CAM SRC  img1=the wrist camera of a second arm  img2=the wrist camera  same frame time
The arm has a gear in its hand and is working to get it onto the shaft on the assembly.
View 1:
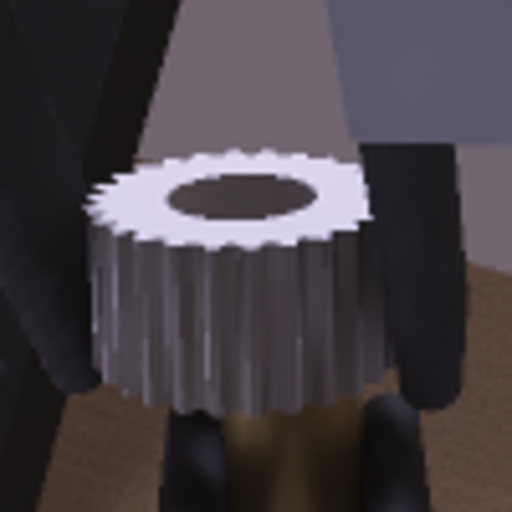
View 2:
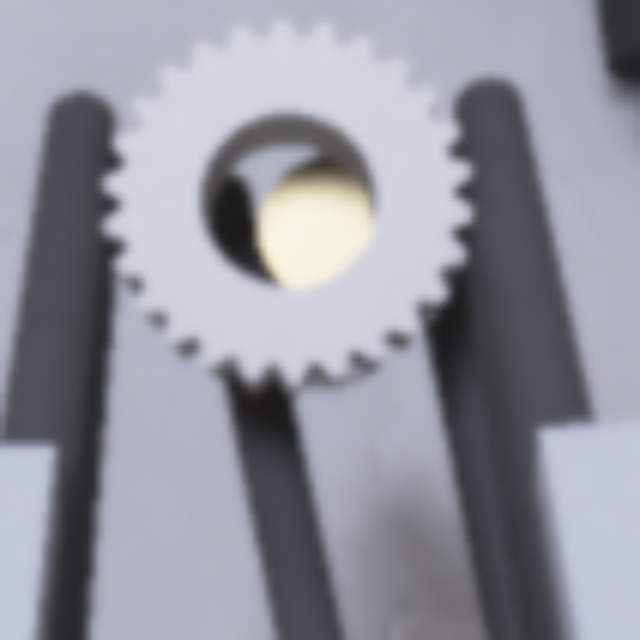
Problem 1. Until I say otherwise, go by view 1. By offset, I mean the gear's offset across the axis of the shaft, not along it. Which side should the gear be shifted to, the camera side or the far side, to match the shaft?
The camera side, 0.8 mm.
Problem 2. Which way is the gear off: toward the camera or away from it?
Away from the camera, 0.8 mm.
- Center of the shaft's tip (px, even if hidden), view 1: (291, 367)
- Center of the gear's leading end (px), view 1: (246, 354)
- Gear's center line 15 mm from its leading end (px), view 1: (241, 203)
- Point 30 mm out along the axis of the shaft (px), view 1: (283, 57)
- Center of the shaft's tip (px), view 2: (338, 227)
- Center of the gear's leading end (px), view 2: (289, 226)
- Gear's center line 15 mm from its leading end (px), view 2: (288, 200)
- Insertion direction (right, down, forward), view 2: [-0.01, 0.28, 0.96]
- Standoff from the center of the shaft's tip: 1.2 mm
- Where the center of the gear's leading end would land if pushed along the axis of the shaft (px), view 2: (289, 228)
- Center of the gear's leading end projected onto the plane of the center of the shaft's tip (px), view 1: (247, 365)
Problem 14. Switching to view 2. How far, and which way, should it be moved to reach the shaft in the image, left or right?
4.2 mm right
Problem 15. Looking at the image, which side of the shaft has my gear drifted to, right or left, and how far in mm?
Left, 4.2 mm
